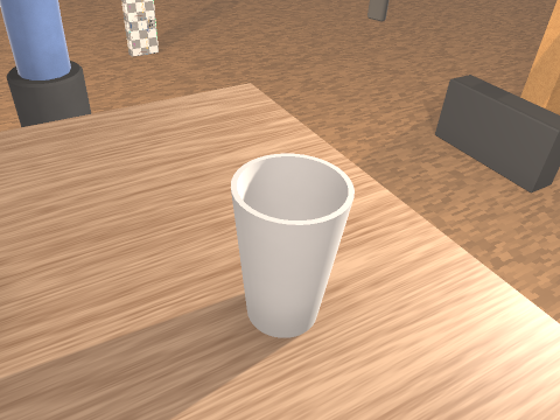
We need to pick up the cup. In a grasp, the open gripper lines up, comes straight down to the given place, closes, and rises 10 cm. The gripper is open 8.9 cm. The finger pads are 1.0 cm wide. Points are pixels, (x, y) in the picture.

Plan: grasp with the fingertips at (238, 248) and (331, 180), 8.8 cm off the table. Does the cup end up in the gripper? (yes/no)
yes
